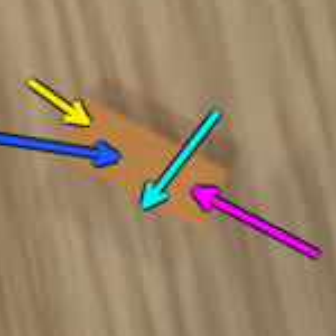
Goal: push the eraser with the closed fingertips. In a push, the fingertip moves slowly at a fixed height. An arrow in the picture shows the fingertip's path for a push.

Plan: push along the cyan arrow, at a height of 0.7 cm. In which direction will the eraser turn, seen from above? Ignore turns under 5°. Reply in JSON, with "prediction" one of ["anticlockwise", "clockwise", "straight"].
{"prediction": "clockwise"}
